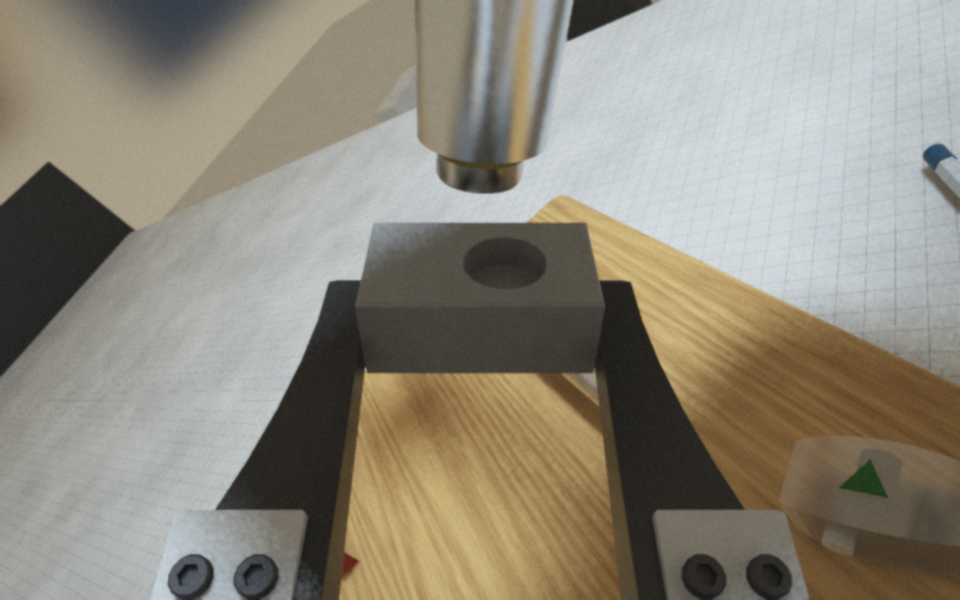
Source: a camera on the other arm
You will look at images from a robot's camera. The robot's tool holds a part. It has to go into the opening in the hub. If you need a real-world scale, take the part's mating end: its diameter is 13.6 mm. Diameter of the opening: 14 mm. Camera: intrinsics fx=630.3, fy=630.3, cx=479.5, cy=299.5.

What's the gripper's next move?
Swing the part's rear end 4 deg left and 6 deg towards the camera, pivoting on its tip. Move the part 4.5 mm right and 4.2 mm towards the camera. Then guide it straight in.

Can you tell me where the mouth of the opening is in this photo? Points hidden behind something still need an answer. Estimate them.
[504, 261]

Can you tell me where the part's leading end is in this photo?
[478, 175]

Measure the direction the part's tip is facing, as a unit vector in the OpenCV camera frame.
[-0.08, 0.81, 0.58]

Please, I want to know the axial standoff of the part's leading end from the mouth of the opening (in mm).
13.7 mm

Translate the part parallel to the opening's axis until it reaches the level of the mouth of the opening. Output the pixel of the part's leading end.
[478, 245]

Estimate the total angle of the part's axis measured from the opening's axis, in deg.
8 deg
